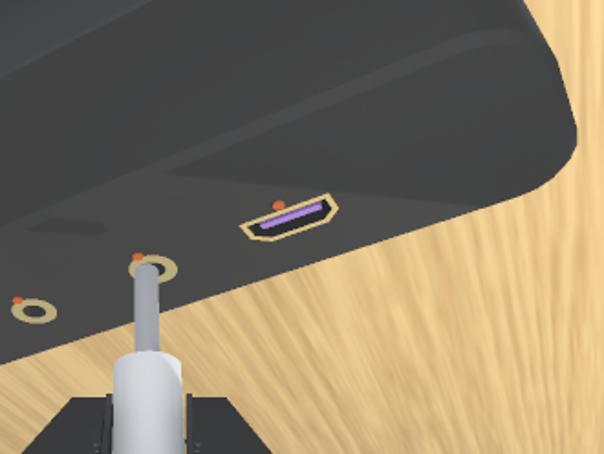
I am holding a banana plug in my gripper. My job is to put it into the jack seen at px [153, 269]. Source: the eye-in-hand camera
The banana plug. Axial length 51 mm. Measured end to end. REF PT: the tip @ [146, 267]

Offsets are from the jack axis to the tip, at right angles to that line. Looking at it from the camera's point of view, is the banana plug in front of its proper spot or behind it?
front
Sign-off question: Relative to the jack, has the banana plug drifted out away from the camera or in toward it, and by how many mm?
In toward the camera, 11.2 mm
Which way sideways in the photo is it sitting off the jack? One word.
left
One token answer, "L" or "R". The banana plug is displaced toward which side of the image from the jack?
L
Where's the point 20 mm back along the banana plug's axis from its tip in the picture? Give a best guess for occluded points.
[147, 379]
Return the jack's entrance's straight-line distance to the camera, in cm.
14.1 cm
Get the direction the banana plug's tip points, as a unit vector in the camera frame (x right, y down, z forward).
[-0.03, -0.74, 0.67]
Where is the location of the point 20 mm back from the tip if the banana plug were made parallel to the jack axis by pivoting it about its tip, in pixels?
[143, 378]
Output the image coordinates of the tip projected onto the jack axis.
[152, 303]
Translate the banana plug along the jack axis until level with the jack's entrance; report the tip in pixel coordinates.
[146, 233]
